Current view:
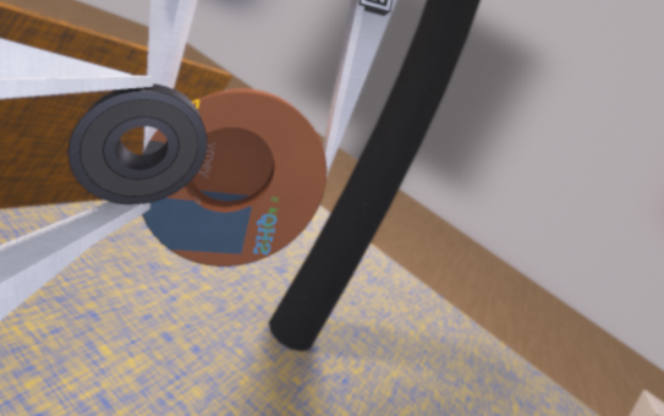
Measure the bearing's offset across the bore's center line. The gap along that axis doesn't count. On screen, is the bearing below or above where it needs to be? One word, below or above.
above

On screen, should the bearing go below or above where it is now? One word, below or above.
below

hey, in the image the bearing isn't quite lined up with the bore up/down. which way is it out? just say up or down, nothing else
up

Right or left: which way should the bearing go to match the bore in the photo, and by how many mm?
Right, 23.7 mm

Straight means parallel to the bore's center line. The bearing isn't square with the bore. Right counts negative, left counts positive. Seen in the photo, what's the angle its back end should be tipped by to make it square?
11°

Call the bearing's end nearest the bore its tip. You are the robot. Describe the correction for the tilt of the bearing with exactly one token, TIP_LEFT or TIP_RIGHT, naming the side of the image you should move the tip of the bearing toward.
TIP_RIGHT

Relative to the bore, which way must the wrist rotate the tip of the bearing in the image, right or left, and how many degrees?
Right, 11 degrees

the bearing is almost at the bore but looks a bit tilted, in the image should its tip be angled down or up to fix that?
its tip should be angled down.

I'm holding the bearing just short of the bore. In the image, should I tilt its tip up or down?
Down
